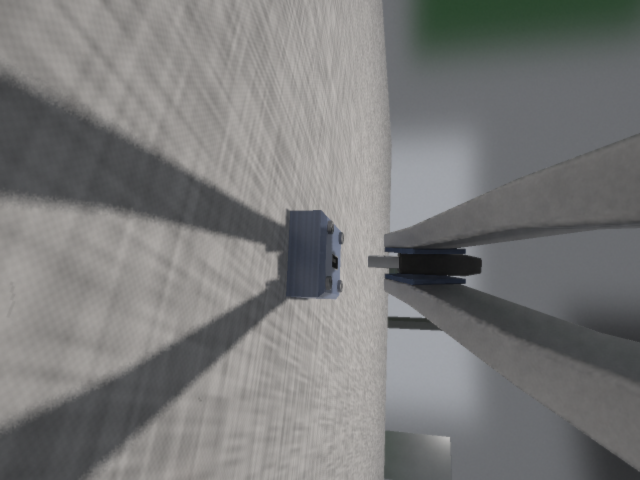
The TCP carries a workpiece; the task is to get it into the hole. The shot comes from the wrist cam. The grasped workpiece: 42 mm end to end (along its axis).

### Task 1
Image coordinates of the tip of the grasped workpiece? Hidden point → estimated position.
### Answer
(368, 260)
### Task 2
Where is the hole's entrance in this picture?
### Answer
(335, 262)
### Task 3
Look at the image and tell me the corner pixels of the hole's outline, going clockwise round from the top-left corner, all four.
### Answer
(332, 254), (337, 257), (337, 269), (331, 266)
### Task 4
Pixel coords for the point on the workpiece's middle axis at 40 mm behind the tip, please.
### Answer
(472, 264)
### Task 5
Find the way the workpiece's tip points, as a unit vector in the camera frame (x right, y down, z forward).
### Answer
[-0.99, -0.03, 0.13]
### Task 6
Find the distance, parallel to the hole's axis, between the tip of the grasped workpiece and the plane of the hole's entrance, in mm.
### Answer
14 mm
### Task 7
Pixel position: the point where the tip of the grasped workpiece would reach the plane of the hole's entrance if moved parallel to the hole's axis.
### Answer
(334, 260)
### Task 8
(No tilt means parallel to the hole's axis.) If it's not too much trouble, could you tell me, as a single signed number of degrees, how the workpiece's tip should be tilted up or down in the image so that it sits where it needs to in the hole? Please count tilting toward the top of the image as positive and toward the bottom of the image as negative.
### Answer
-2°
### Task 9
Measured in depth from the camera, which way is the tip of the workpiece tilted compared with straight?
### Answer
Toward the camera
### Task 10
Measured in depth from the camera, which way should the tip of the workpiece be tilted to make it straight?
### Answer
Away from the camera
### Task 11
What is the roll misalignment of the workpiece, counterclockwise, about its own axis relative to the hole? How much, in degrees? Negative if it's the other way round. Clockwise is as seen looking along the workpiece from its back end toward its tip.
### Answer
9
